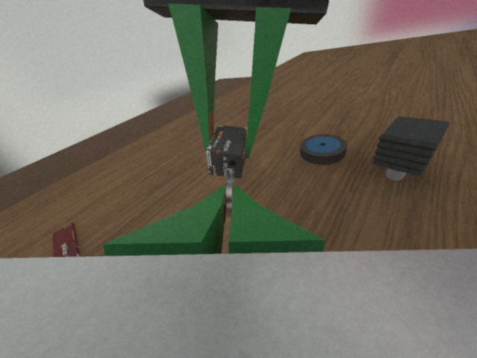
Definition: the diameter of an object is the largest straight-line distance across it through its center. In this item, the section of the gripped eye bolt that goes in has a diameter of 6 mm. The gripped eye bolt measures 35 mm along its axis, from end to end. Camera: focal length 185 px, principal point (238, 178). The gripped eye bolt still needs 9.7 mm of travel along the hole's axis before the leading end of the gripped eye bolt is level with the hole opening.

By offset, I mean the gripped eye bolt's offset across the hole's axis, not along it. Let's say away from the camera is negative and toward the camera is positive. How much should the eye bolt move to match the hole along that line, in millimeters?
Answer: -2 mm

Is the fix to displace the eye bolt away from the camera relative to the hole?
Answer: Yes

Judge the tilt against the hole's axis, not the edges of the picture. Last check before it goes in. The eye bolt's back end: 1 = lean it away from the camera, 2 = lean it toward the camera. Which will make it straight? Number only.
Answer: 2

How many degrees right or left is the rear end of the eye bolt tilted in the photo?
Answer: 12.8° right.

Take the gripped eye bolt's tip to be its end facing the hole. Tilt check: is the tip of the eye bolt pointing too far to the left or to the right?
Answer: left
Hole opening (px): (232, 164)
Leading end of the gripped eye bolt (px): (230, 170)
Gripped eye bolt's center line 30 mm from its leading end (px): (229, 208)
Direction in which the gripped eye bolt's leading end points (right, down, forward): [-0.02, -0.84, 0.54]
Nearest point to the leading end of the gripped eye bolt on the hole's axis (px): (230, 172)
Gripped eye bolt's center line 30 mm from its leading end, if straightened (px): (220, 203)
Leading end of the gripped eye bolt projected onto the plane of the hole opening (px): (232, 162)
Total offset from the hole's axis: 2 mm
